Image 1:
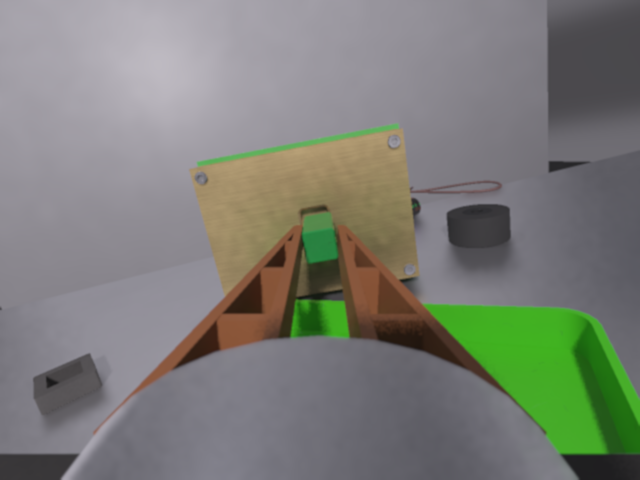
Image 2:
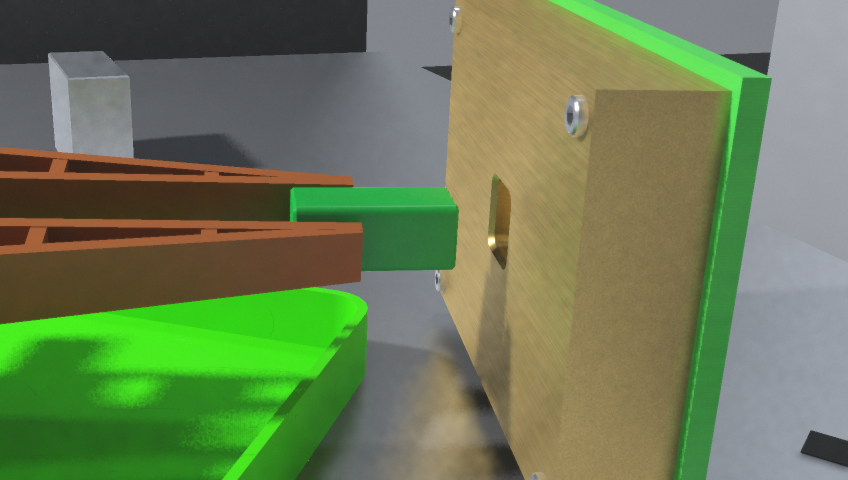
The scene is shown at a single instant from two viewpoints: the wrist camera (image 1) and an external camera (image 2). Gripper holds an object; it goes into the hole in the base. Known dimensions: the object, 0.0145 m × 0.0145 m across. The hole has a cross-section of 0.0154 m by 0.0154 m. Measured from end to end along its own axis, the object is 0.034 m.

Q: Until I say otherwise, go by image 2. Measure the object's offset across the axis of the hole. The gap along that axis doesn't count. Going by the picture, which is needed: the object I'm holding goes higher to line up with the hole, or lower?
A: higher

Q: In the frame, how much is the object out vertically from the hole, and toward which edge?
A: 1 mm, toward the bottom edge

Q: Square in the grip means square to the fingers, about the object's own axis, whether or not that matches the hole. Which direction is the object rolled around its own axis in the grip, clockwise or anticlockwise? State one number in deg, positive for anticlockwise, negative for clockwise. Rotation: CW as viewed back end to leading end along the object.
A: 10

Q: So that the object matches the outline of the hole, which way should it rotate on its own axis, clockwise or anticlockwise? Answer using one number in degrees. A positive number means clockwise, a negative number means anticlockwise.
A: 0

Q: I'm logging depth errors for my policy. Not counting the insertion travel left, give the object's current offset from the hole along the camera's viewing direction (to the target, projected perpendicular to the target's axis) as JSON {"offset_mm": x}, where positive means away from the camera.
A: {"offset_mm": -2}
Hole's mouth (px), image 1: (315, 222)
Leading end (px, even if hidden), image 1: (319, 227)
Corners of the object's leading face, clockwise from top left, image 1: (305, 217), (330, 212), (334, 237), (309, 241)
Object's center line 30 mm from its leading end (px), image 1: (319, 243)
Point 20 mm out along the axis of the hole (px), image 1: (315, 231)
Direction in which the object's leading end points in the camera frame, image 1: [0.00, -0.28, 0.96]
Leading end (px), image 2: (451, 227)
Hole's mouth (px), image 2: (499, 220)
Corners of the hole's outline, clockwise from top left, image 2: (493, 176), (510, 198), (504, 267), (488, 241)
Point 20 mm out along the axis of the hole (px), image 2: (407, 221)
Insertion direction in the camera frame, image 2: [0.99, -0.01, 0.17]
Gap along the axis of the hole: 11 mm
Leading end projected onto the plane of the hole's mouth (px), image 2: (501, 227)
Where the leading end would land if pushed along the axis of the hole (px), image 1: (319, 222)
